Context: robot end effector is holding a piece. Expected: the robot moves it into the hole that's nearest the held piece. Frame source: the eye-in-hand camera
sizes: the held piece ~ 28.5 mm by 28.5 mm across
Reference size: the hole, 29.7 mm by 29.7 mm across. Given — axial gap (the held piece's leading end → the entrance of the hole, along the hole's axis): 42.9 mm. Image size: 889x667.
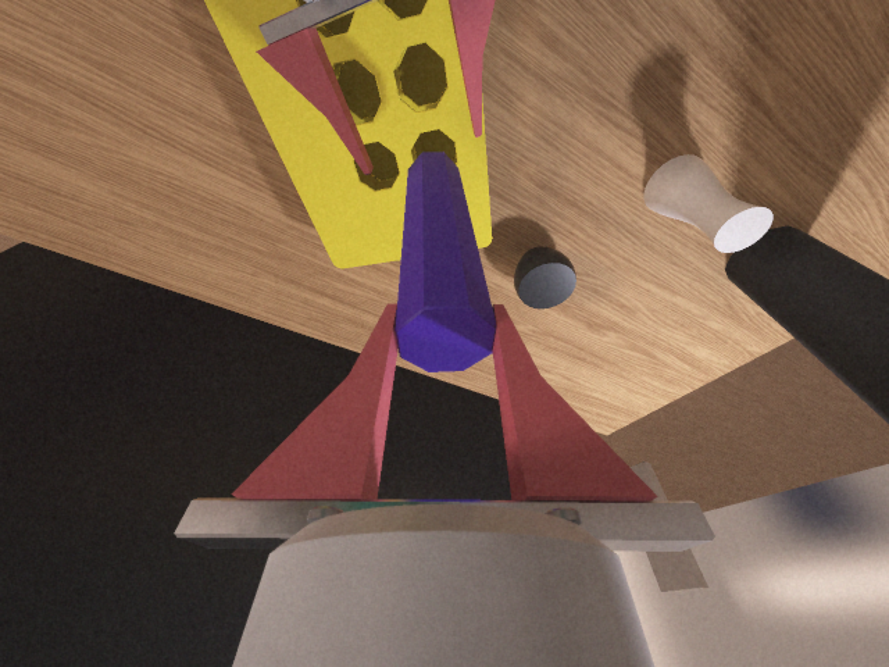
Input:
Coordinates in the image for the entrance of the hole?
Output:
(434, 156)
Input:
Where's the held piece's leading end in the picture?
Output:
(433, 179)
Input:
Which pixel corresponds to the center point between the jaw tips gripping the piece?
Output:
(445, 315)
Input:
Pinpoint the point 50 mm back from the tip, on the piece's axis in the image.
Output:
(436, 220)
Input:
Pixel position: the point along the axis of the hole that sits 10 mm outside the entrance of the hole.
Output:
(433, 161)
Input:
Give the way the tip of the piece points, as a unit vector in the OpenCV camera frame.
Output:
[-0.05, -0.73, 0.69]
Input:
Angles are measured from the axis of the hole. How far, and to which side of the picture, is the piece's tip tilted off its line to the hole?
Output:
3.6° to the left
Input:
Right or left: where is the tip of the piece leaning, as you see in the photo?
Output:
left
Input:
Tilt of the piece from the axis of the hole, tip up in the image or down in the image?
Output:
Up
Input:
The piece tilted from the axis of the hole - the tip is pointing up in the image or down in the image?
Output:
Up
